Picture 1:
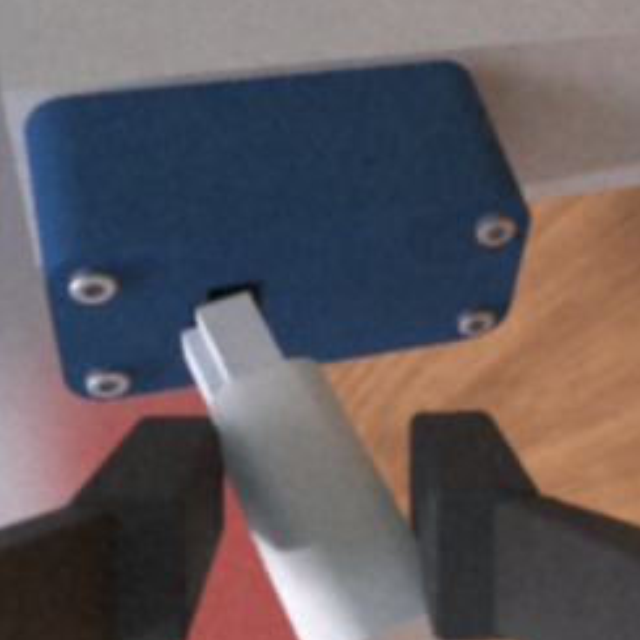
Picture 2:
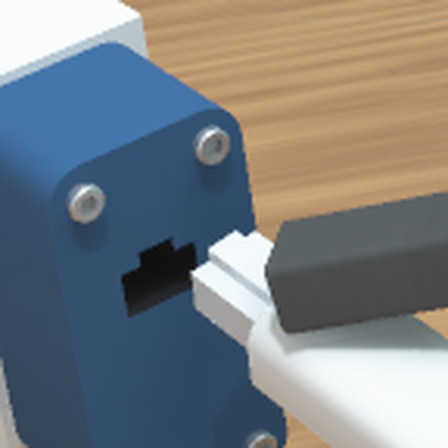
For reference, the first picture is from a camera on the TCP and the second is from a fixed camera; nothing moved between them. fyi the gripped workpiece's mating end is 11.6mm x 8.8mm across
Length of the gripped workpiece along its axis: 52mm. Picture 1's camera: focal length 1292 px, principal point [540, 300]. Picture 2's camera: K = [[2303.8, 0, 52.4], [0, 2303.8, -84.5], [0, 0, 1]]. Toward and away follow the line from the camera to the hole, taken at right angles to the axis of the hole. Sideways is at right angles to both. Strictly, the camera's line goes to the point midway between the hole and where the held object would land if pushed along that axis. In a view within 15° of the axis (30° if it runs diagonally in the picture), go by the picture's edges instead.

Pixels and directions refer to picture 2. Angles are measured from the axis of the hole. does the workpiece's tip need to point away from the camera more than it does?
yes
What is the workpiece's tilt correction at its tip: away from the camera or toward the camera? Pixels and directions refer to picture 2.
The tip needs 11° away from the camera.
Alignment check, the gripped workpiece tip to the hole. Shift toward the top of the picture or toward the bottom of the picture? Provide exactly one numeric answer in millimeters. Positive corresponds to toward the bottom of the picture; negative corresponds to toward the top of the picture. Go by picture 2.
+6.5
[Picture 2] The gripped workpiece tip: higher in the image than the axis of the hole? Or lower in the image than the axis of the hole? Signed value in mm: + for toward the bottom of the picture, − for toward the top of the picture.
-6.5
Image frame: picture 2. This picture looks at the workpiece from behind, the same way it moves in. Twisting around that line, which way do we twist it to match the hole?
Clockwise.
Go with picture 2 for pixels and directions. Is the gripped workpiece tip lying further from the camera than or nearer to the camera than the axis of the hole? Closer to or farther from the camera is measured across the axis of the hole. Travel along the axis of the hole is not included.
further
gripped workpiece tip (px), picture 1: [226, 330]
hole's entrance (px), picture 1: [236, 313]
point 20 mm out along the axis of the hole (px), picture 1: [266, 437]
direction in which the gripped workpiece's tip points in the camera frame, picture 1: [-0.48, -0.66, 0.58]
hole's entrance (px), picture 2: [161, 279]
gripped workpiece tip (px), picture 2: [224, 268]
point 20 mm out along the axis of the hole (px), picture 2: [241, 342]
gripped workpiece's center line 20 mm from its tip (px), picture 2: [324, 344]
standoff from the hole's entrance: 7.3 mm
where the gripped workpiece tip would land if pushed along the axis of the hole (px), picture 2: [195, 247]
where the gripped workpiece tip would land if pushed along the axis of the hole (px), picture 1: [216, 286]
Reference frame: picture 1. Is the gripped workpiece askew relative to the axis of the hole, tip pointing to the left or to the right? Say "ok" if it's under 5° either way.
left
